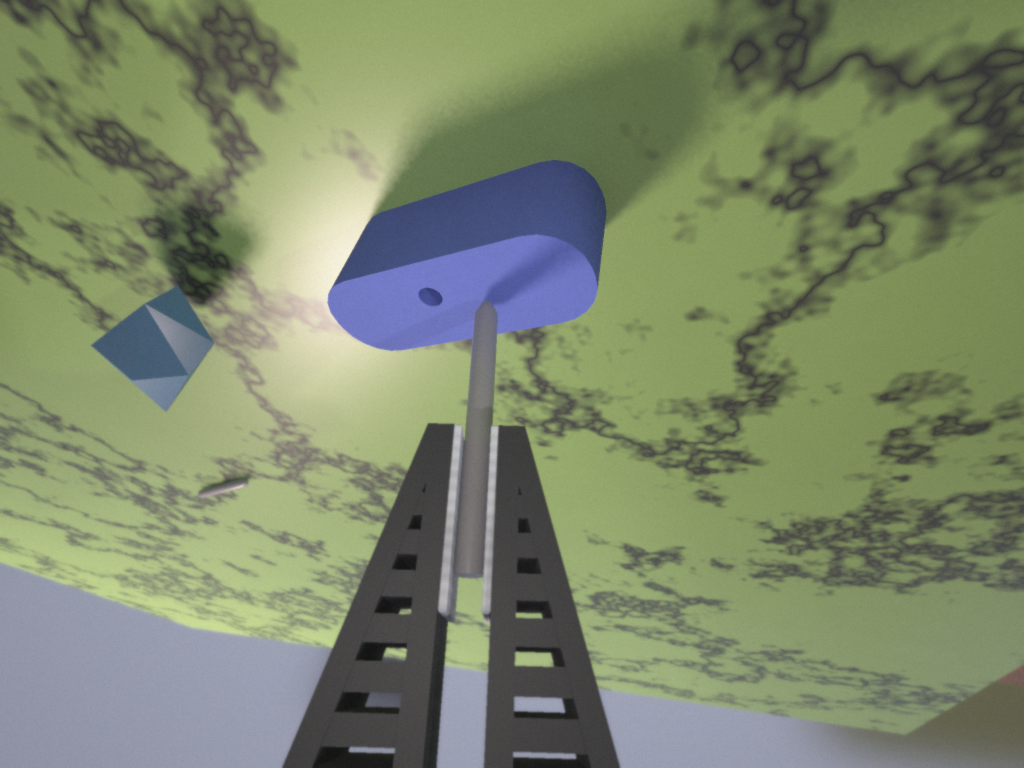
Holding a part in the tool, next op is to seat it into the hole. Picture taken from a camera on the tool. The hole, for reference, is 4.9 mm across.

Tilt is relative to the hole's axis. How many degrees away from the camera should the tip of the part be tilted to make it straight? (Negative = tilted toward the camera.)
3.8°
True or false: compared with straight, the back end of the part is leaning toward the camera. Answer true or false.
false
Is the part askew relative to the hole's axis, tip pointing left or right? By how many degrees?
left, 10.2°
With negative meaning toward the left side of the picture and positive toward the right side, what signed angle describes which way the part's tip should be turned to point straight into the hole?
+10.2°
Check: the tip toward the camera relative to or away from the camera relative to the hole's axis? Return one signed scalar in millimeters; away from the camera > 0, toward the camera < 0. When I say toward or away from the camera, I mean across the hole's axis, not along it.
-4.1
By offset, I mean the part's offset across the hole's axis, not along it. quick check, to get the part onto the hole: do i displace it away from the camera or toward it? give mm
away from the camera, 4.1 mm
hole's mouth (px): (430, 297)
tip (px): (486, 303)
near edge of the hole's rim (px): (432, 289)
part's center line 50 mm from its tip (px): (469, 569)
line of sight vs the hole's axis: 47.8°
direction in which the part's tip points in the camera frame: [0.03, -0.87, 0.50]
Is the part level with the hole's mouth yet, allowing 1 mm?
yes
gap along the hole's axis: 0.3 mm
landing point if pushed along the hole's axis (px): (487, 302)
